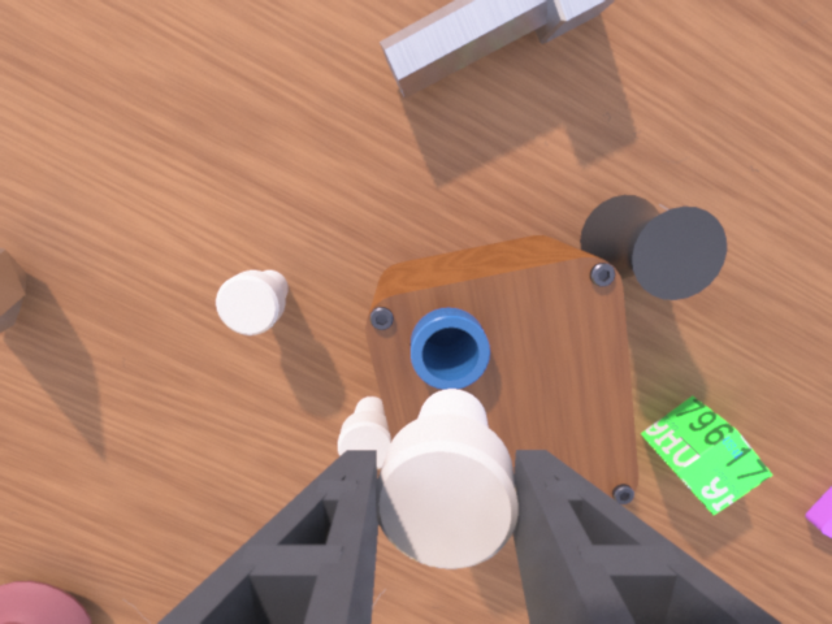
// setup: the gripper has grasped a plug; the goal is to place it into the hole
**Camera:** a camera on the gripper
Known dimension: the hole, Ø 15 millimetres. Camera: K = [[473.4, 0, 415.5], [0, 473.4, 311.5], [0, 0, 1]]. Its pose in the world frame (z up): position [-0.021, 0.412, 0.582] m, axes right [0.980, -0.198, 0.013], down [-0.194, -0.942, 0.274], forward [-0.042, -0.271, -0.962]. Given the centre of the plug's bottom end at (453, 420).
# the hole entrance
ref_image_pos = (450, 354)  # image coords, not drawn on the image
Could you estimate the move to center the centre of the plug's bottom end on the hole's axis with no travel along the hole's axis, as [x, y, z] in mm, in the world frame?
[2.4, -0.1, 0.0]

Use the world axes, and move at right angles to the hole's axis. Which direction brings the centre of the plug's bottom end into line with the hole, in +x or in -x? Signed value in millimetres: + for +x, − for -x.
2.4

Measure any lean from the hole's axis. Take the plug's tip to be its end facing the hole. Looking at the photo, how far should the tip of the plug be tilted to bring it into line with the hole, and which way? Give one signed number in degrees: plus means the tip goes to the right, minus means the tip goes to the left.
-7°

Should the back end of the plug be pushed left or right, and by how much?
Right, 7°

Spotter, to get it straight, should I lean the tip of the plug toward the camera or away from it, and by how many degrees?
Toward the camera, 5°

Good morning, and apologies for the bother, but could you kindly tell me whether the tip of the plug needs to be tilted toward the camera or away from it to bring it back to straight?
Toward

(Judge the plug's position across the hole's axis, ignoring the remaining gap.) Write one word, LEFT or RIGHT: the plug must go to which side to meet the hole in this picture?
RIGHT

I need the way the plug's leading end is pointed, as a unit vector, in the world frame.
[0.12, -0.08, -0.99]
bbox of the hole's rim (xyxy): [421, 327, 479, 380]
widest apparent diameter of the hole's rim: 57 px
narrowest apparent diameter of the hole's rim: 53 px
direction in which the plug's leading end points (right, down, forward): [0.12, -0.22, 0.97]
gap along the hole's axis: 34.3 mm
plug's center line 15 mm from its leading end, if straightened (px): (461, 466)
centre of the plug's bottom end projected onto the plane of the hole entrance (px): (441, 355)
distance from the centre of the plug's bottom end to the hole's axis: 2.4 mm
